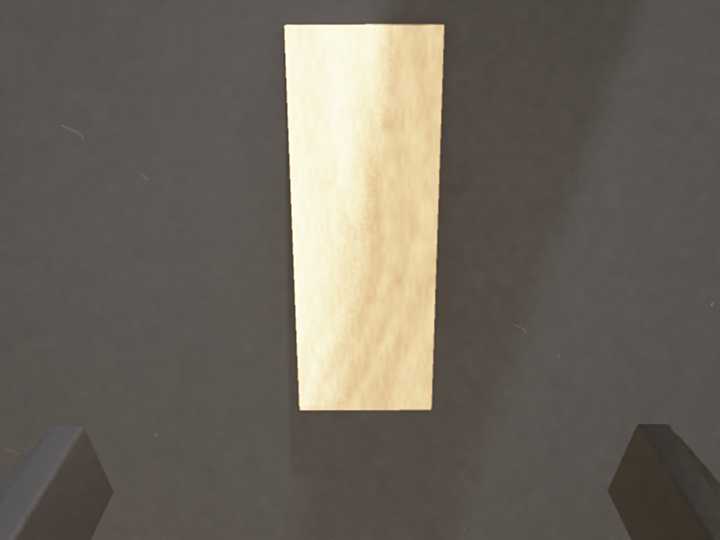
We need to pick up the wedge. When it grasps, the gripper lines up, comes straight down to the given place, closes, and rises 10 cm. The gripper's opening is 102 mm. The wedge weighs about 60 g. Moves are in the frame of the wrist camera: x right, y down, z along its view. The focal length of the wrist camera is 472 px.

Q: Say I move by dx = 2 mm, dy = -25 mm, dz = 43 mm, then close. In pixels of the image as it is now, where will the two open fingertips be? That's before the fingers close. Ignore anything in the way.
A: (191, 311) and (546, 310)

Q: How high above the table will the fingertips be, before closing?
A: 37 mm

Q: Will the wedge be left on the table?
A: Yes

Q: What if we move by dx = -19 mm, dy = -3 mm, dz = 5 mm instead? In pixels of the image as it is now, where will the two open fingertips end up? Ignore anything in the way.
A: (22, 437) and (515, 436)

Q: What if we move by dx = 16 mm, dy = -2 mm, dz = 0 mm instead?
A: (182, 449) and (701, 448)

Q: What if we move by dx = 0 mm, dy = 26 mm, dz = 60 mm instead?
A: (202, 466) and (517, 465)
